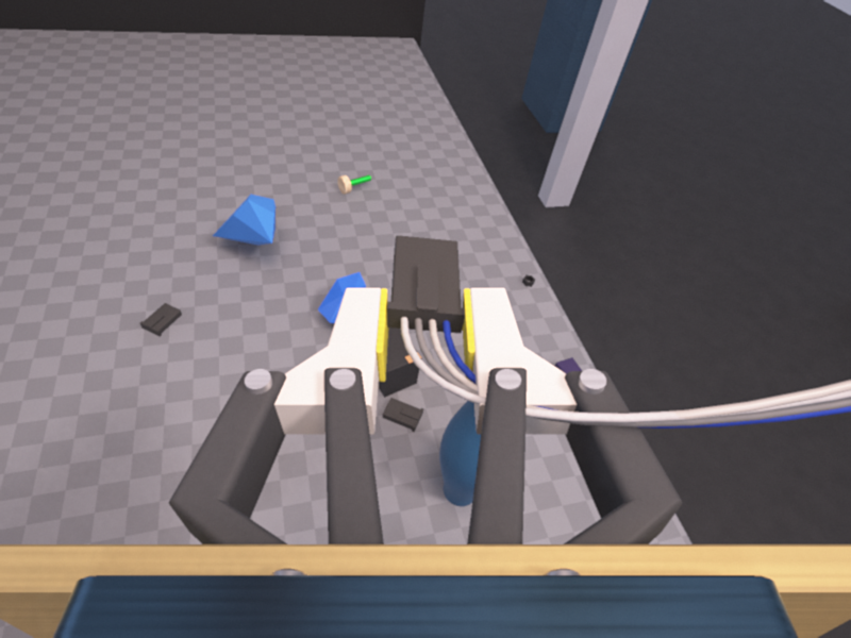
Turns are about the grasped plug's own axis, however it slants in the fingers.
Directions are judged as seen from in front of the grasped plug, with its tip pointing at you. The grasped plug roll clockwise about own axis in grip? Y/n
No
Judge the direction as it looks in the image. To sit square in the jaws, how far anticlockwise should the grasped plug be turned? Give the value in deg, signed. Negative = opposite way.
7
